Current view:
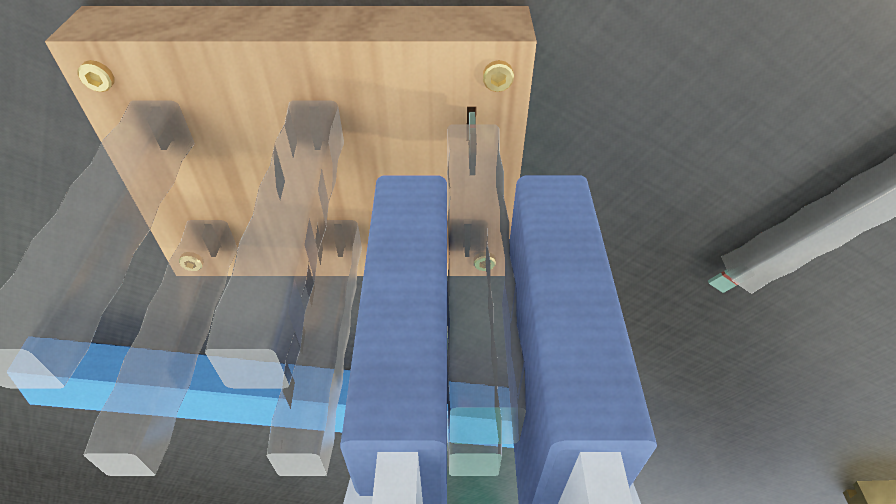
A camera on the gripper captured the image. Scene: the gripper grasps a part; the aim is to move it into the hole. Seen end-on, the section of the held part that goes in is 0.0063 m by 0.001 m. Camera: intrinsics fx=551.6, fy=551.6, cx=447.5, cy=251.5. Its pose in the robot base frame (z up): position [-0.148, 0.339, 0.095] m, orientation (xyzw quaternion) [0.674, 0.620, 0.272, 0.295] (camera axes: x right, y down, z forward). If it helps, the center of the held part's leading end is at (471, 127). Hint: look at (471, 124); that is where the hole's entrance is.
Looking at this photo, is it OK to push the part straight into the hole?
Yes. It's lined up and straight, so slide it straight in.
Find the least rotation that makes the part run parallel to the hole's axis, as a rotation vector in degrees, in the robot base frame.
[0, 0, 0]
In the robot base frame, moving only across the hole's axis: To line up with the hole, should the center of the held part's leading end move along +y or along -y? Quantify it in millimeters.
0.0 mm
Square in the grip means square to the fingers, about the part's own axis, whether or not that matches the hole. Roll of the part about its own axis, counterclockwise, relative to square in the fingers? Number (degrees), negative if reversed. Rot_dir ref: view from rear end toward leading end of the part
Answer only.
0.0
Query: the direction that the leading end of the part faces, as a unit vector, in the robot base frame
[0.00, 0.00, -1.00]
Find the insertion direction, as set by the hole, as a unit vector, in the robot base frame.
[0.00, 0.00, -1.00]
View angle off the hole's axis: 34.3°
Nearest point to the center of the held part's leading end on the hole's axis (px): (471, 127)
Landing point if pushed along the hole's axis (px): (471, 124)
